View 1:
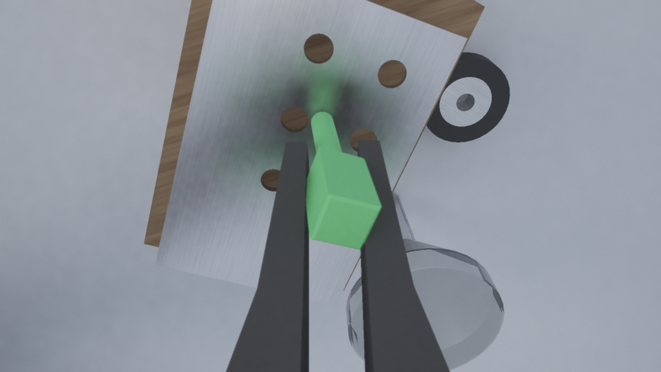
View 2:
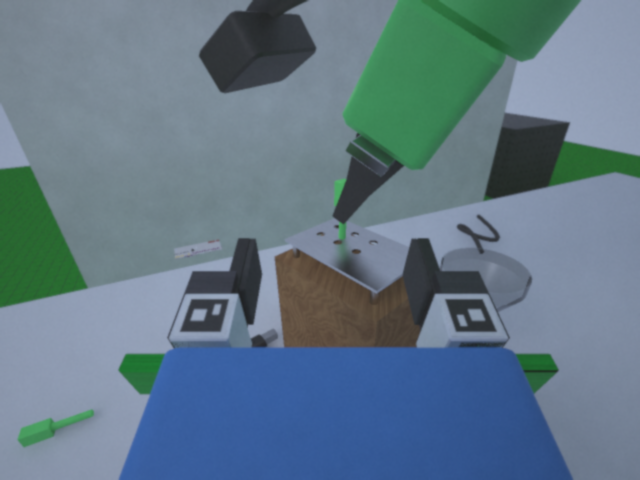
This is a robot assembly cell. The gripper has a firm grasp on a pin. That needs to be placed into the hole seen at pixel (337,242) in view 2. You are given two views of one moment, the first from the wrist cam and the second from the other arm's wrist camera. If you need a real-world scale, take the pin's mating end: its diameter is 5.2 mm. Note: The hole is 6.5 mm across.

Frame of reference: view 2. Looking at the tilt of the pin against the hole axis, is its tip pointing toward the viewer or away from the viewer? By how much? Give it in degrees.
3 deg toward

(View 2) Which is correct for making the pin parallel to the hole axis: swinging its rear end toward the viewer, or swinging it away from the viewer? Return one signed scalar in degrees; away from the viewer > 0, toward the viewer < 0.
-3

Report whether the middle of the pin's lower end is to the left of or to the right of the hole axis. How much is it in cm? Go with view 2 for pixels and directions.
0.30 cm right

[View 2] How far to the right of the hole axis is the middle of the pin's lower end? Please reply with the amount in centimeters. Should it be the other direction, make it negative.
0.30

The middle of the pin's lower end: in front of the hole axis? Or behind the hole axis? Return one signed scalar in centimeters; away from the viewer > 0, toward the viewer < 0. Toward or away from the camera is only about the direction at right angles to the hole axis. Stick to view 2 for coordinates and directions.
0.56

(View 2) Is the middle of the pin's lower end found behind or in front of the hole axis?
Behind

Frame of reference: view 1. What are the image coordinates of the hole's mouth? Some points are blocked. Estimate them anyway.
x=294, y=119

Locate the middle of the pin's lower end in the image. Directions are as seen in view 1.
x=321, y=121

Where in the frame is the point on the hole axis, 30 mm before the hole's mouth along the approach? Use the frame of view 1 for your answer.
x=291, y=186

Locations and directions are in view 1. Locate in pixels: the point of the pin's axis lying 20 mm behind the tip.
x=331, y=161

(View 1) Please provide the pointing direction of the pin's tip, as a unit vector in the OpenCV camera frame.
[-0.11, -0.52, 0.85]

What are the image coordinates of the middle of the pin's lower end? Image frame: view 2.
x=342, y=238

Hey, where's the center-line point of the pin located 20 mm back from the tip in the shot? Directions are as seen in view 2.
x=343, y=211

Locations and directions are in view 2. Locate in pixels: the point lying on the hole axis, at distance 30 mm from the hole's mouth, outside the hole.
x=338, y=202

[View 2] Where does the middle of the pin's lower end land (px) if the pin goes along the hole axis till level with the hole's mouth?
x=342, y=238

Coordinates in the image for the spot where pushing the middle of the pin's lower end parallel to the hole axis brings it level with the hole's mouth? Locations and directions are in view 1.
x=321, y=120
